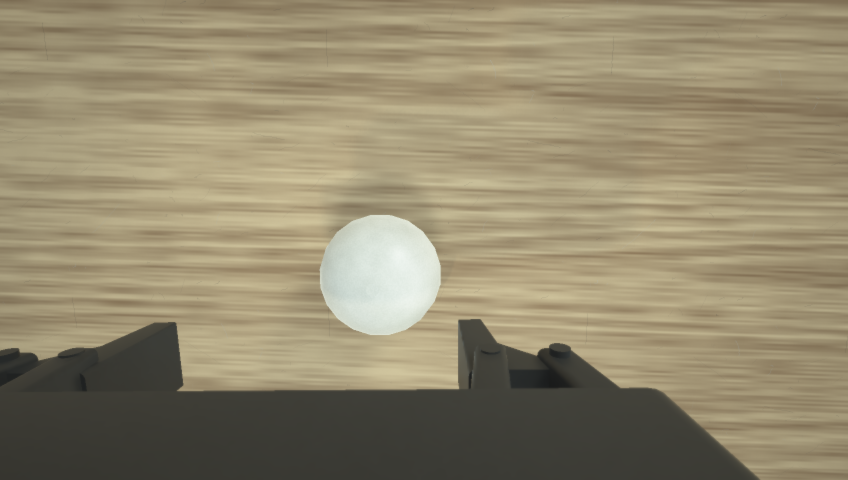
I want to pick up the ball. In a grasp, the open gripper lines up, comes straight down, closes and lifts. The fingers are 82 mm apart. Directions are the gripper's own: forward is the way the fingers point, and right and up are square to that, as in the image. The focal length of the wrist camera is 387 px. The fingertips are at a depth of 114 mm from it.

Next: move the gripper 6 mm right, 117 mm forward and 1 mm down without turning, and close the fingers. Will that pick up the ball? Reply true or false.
true

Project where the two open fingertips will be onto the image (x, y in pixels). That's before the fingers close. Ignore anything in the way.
[314, 268] and [453, 267]

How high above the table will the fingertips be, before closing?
24 mm

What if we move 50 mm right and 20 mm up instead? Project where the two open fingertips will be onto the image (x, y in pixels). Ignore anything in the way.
[346, 285] and [636, 282]

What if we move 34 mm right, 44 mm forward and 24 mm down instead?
[334, 361] and [532, 359]

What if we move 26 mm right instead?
[267, 353] and [547, 351]
